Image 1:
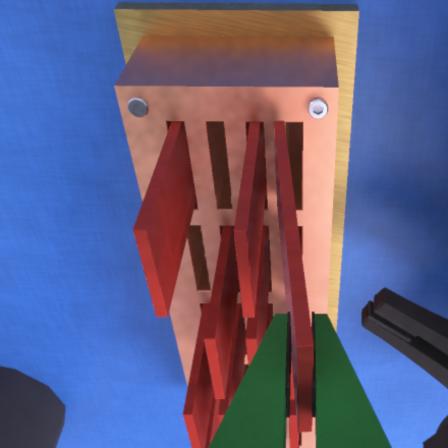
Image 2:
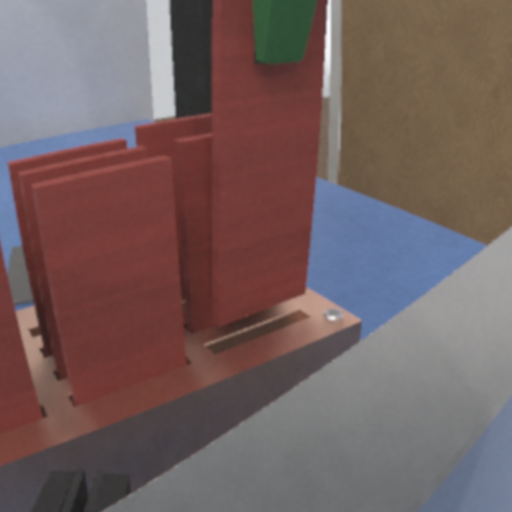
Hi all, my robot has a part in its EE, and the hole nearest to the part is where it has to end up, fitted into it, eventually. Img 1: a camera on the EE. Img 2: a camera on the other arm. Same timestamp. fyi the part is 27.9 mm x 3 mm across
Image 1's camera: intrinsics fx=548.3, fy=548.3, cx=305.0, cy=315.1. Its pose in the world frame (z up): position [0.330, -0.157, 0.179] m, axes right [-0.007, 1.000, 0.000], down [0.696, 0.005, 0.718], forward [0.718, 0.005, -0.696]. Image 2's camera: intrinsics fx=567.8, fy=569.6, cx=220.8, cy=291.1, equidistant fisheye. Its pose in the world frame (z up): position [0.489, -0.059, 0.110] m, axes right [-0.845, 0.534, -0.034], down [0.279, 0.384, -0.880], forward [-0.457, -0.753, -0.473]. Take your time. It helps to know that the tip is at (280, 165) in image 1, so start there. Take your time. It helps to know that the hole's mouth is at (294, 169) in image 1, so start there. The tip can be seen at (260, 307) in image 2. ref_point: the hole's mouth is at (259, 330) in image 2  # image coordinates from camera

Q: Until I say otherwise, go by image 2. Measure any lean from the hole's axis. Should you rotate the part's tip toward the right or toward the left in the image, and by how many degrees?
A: Toward the right, 2.7°
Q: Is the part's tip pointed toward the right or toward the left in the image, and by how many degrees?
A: Toward the left, 2.7°
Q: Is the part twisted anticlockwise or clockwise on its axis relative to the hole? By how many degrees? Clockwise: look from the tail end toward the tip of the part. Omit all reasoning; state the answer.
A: 0.4° anticlockwise
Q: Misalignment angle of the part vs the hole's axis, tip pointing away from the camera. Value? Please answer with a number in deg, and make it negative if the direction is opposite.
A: 4.4
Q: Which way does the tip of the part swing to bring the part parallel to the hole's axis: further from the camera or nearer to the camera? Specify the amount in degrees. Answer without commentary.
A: 4.4° nearer
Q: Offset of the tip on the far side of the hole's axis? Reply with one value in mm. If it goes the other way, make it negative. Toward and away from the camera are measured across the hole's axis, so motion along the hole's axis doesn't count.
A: 5.2
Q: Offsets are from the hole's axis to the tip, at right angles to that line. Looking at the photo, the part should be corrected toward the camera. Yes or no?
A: Yes
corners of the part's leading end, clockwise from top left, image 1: (273, 120), (284, 120), (286, 205), (277, 205)
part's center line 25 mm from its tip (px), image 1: (285, 216)
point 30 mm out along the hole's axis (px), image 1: (292, 229)
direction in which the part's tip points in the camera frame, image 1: [-0.09, -0.72, 0.69]
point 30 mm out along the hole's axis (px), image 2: (258, 219)
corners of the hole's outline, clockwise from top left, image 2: (204, 344), (298, 309), (309, 316), (214, 353)
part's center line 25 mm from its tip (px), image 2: (265, 220)
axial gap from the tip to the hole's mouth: 3.7 mm
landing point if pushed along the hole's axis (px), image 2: (260, 319)
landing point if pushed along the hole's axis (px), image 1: (280, 159)
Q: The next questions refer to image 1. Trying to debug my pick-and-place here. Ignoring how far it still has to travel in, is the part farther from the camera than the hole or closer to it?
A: Closer
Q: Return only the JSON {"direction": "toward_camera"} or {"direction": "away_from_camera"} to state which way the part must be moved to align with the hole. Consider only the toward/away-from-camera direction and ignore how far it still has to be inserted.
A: {"direction": "away_from_camera"}
